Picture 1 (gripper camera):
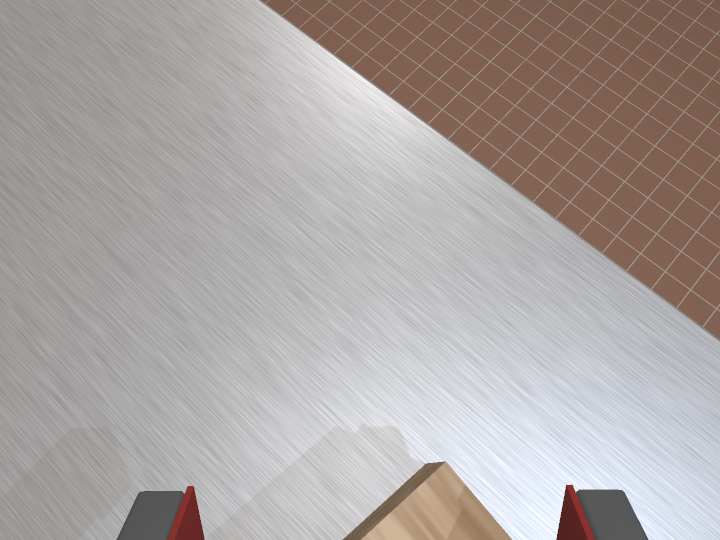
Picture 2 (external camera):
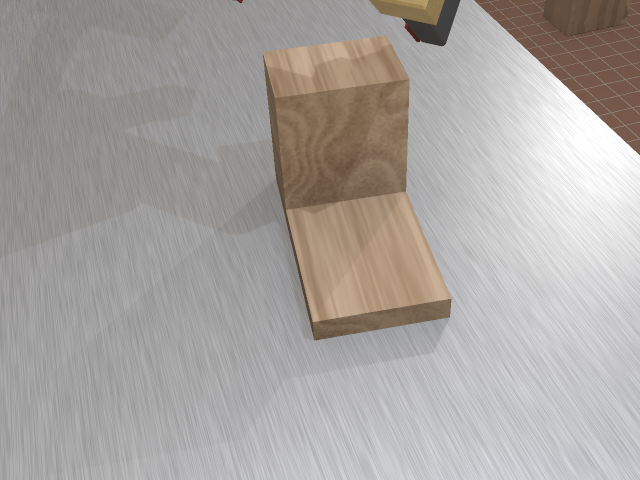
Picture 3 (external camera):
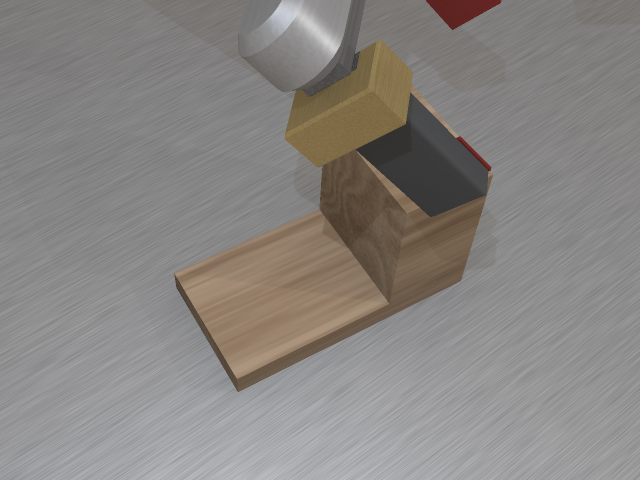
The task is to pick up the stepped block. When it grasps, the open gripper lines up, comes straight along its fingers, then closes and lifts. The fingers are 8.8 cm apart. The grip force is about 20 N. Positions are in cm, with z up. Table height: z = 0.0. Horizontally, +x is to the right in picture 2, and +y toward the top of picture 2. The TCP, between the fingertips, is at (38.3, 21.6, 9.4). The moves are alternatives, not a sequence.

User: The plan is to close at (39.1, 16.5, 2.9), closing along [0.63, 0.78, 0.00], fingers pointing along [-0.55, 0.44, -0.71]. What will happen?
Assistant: It slips out as the fingers close.

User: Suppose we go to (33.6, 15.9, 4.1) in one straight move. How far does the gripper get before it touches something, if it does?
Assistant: All the way

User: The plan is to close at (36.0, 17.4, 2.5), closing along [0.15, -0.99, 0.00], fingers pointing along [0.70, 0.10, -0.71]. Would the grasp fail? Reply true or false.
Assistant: false
